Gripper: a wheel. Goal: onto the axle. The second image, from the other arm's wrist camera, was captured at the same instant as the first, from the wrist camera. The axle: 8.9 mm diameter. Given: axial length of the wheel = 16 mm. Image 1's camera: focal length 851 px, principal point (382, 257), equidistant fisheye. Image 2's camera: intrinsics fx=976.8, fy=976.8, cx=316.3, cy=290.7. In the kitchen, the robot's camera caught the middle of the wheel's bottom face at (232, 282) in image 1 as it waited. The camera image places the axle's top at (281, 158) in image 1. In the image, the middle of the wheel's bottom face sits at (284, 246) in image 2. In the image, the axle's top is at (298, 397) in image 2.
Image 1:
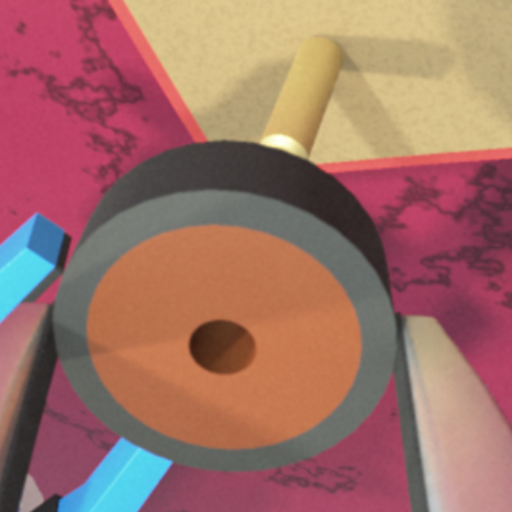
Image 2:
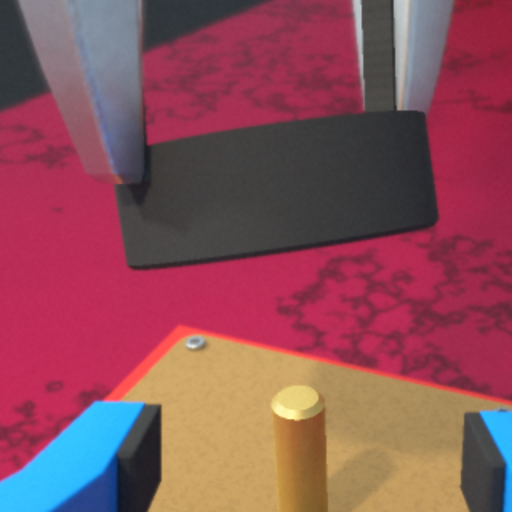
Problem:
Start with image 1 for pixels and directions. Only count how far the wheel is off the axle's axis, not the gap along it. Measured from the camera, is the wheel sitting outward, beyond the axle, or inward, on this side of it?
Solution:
Inward

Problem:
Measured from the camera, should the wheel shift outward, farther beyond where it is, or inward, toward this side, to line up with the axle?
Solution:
Outward

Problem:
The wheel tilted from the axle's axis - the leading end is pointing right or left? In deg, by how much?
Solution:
Left, 6°

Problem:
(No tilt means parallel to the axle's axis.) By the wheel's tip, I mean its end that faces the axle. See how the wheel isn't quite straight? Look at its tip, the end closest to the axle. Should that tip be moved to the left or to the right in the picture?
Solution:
Right

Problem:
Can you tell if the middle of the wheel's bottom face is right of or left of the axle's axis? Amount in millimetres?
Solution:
Left, 0.4 mm

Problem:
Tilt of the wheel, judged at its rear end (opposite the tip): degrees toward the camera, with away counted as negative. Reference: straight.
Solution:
26°

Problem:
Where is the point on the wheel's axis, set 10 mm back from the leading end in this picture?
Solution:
(226, 320)

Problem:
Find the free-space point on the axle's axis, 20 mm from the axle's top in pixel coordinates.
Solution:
(247, 249)

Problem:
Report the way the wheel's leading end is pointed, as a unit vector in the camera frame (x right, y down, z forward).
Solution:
[-0.07, -0.51, 0.86]

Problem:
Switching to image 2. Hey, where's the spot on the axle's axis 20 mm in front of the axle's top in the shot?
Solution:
(293, 293)

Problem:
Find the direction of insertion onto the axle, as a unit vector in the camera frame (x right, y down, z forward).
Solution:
[0.03, 0.86, 0.52]

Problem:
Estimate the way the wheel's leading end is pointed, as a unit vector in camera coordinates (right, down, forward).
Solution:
[0.14, 0.99, 0.09]

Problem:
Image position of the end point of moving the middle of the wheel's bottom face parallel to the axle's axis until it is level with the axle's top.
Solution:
(291, 393)

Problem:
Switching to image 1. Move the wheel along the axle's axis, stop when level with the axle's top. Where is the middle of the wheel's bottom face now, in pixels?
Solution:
(281, 152)

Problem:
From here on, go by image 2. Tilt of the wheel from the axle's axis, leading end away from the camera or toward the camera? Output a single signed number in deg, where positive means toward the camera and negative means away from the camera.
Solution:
26

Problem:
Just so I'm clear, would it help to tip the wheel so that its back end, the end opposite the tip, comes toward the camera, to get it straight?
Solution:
Yes

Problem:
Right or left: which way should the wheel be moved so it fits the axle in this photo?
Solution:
right

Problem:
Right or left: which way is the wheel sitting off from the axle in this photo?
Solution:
left
